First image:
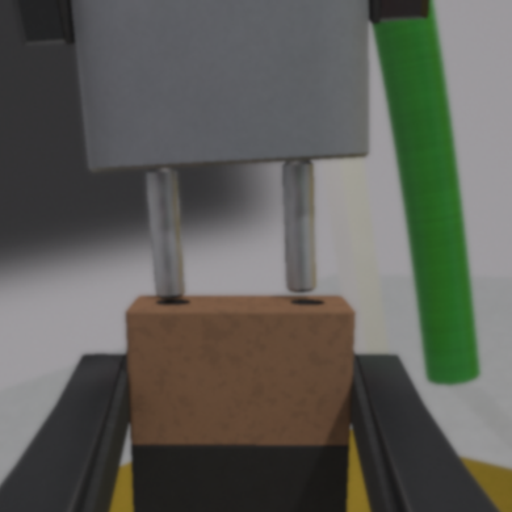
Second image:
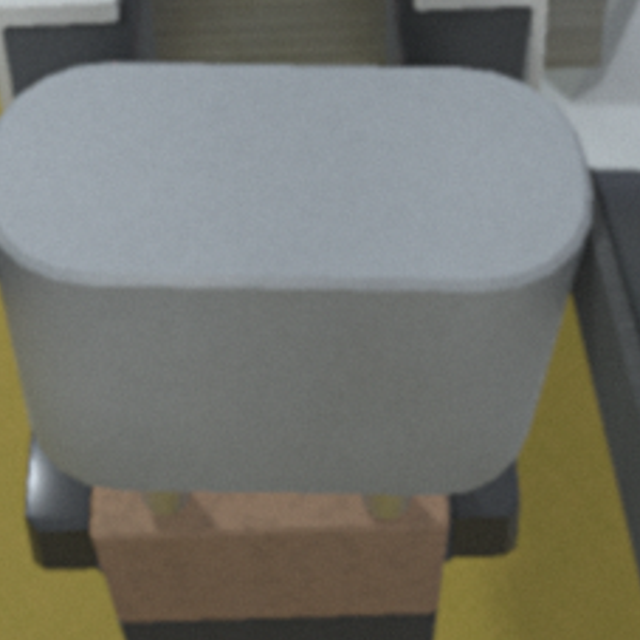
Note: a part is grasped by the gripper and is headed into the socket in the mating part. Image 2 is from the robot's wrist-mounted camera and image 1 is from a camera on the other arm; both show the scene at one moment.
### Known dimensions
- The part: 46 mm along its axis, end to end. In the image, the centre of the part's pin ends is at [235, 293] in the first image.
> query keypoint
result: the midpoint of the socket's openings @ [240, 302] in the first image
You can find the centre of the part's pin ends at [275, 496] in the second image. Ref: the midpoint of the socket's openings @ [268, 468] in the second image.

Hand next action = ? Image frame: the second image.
Swing the part's back end 3 deg left, pivoting on its tip. Shift the part 0.0031 m farther from the camera. Then guide it straight in.

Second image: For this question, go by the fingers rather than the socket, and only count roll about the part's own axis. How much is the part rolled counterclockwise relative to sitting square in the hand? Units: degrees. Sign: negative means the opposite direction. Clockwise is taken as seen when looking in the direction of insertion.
+1

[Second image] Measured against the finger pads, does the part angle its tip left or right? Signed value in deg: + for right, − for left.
0
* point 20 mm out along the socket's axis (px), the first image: [240, 155]
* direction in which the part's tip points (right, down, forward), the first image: [0.05, 0.96, 0.26]
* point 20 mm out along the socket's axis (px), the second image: [257, 350]
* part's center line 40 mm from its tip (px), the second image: [284, 221]
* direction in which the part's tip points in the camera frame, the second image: [-0.01, 0.63, 0.78]
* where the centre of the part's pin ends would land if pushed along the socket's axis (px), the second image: [276, 500]
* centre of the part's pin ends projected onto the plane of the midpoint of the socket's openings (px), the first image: [235, 298]
